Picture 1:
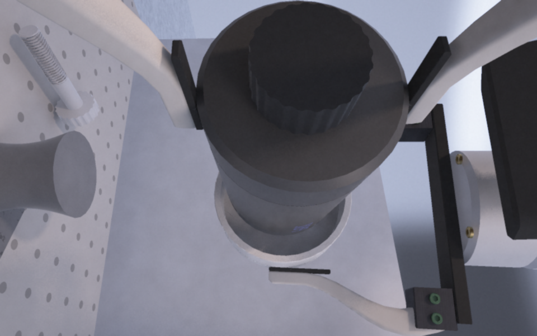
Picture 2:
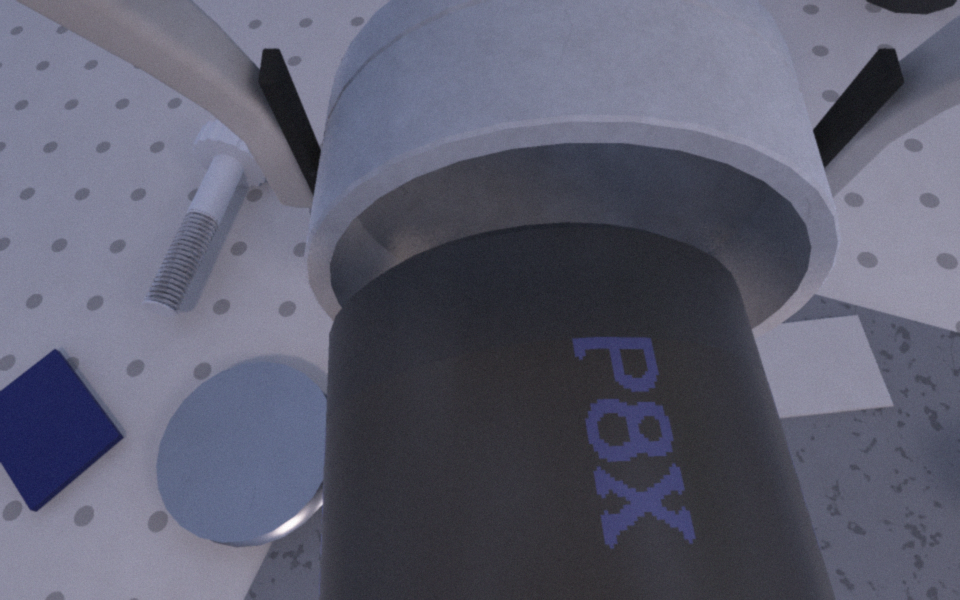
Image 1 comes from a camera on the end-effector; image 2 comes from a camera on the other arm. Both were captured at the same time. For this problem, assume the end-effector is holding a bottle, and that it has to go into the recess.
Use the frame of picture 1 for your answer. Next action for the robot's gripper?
Tilt the bottle's tail end 5 degrees to the far side, pivoting on its leading end. Shift the bottle 3.9 mm to the near side. Then slide it straight in.
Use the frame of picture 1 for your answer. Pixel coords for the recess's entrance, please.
(283, 192)
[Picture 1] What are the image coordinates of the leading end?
(281, 181)
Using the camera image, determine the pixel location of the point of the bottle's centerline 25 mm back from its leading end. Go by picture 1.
(284, 165)
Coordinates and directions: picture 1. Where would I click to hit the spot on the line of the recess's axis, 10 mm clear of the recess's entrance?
(284, 185)
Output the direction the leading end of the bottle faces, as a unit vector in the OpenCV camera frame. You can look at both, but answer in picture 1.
[-0.03, 0.29, 0.96]
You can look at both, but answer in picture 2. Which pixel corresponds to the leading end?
(531, 328)
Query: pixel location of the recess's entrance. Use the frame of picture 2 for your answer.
(561, 297)
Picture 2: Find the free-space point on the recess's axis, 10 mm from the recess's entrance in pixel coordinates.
(565, 367)
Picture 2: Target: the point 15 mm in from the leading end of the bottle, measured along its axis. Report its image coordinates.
(545, 441)
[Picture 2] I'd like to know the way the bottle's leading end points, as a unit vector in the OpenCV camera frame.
[-0.08, -0.87, 0.48]
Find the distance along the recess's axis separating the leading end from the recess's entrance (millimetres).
4.1
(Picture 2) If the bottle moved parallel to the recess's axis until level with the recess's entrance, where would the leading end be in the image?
(530, 301)
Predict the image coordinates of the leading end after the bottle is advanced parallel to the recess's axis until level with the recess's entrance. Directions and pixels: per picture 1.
(280, 184)
